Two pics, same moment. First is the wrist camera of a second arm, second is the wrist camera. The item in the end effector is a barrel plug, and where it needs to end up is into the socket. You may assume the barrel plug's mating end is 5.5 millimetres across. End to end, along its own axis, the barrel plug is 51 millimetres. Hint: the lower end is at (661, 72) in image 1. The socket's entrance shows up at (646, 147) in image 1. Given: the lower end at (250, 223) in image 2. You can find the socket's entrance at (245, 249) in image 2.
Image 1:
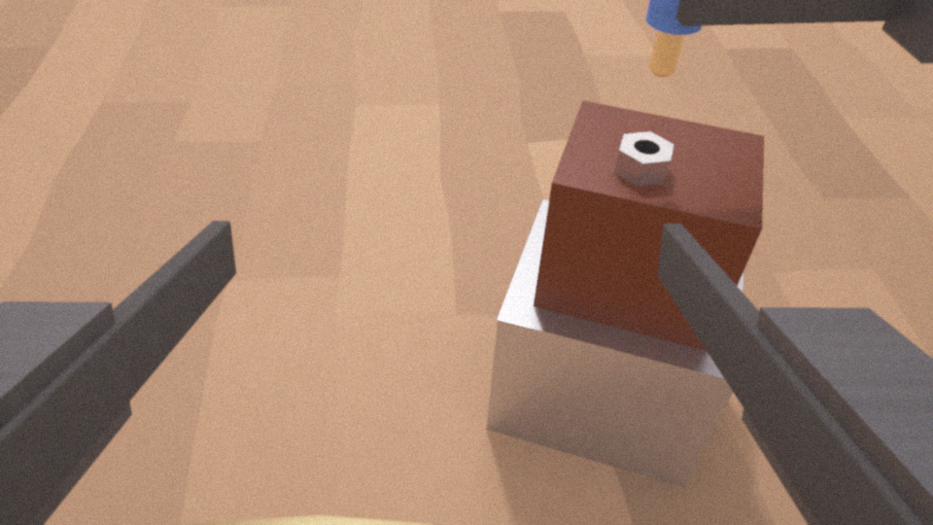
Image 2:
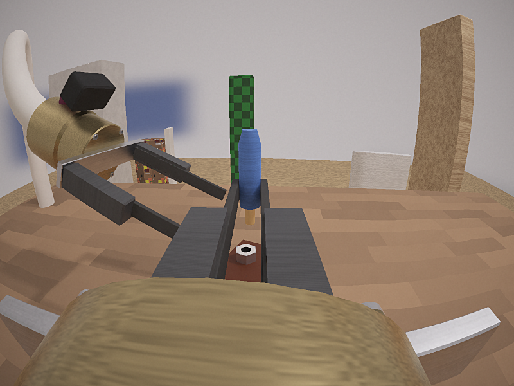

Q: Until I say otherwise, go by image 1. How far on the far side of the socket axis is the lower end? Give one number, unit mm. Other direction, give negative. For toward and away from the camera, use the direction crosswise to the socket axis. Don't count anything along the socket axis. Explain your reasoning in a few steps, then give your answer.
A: Image 1: lower end at (661, 72), socket at (646, 147)
Image 2: lower end at (250, 223), socket at (245, 249)
Let g be the gap along the axis, d the offset away from image 1's camera, and s the offset to the right in image 1
s ≈ -1.0 mm
In image 1 it looks 15.5 mm out along the axis: 0.84 g + 0.55 d = 15.5
In image 2 it looks 2.5 mm across the axis (right is positive): 0.88 d - 0.48 s = 2.5
Solving: g = 16.9 mm, d = 2.3 mm
So: 2.3

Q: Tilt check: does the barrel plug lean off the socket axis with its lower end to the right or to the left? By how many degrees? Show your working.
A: Lower end at (661, 72)
10 mm back along its center line: (672, 26)
If it were straight, that would be at (672, 26)
The difference has a component of 0.0 px to the right
At about 5.15 px/mm, that's 0.0 / 5.15 = 0.0 mm
Its upper end leans asin(0.0 / 10) = 0° that way
So: 0 deg
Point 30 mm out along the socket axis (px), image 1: (680, 18)
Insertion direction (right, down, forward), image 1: [-0.04, 0.72, 0.70]
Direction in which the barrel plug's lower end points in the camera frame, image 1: [-0.04, 0.72, 0.70]
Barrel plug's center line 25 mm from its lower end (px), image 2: (249, 180)
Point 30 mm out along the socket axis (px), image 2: (245, 201)
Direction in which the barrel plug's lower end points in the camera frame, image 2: [0.00, 0.93, 0.35]
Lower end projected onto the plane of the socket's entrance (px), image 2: (250, 249)
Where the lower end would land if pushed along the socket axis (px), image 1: (643, 140)
